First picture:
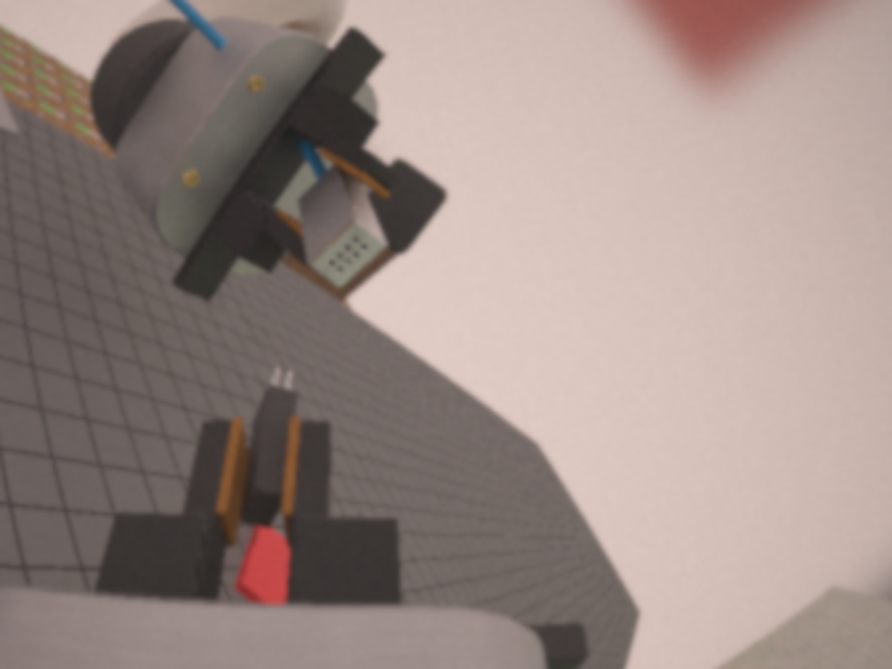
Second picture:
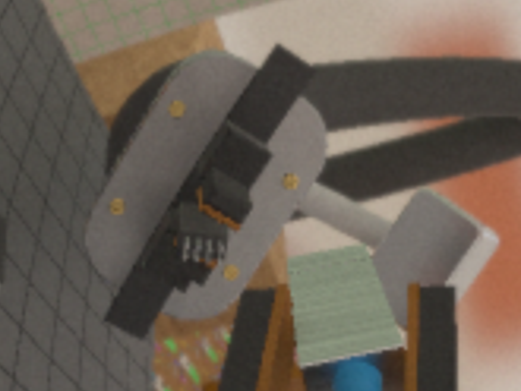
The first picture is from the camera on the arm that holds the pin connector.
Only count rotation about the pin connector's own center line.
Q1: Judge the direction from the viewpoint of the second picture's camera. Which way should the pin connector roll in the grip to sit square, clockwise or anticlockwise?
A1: clockwise

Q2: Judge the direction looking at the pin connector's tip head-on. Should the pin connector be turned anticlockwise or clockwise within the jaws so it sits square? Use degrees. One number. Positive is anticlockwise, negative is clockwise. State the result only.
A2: -23

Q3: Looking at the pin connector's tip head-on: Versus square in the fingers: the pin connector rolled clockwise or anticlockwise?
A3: anticlockwise
